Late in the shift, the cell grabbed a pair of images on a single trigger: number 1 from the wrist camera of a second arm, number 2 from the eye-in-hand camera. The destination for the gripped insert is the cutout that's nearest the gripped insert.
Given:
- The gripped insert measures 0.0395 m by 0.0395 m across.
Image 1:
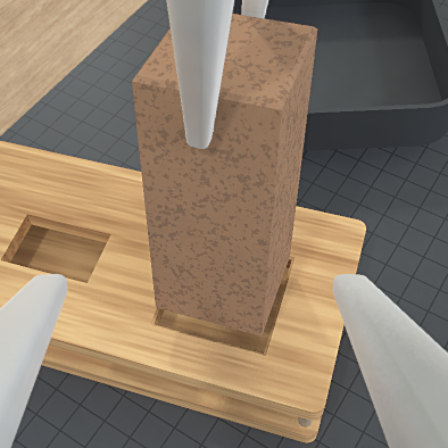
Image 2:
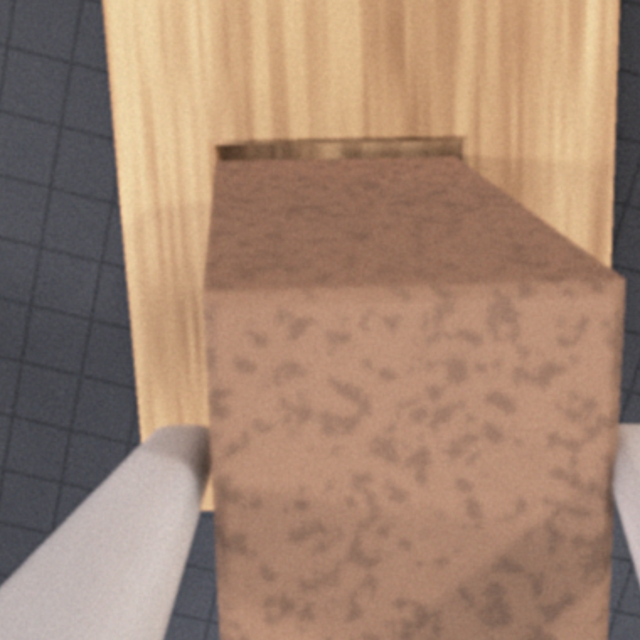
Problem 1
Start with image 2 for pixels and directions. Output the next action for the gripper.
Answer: Swing the gripped insert's rear end 8° left, pivoting on its tip. Then slide it straight in.

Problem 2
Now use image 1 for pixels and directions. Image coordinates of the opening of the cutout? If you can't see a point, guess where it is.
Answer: [224, 290]

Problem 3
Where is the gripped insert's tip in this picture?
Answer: [224, 282]

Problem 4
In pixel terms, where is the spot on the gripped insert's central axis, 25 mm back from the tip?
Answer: [225, 236]

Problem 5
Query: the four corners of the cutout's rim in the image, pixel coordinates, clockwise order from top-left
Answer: [189, 234], [292, 258], [263, 352], [153, 323]

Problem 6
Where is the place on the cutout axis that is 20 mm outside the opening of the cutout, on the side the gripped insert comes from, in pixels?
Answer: [223, 260]

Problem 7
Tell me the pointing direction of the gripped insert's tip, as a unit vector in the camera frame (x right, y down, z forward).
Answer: [0.02, 0.67, 0.74]

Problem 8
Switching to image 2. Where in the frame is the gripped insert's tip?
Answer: [338, 275]

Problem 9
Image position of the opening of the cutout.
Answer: [342, 265]

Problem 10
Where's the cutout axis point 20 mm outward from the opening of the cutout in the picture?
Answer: [335, 293]

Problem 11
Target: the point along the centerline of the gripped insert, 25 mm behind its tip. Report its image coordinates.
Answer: [351, 310]

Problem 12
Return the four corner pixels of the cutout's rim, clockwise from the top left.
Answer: [213, 145], [462, 141], [463, 378], [229, 382]

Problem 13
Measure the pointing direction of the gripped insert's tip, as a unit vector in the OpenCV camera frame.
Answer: [-0.13, -0.29, 0.95]

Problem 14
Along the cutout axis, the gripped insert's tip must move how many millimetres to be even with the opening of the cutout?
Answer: 5.8 mm

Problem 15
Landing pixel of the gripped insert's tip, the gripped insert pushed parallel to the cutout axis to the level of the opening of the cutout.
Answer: [340, 267]

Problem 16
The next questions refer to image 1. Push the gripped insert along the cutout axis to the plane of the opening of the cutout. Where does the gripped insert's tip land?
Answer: [225, 290]

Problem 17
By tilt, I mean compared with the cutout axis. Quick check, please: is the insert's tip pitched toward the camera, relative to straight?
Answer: Yes

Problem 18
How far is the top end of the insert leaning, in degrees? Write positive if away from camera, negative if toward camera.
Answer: +8°

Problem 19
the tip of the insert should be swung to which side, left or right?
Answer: right

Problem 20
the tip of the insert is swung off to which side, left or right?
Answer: left
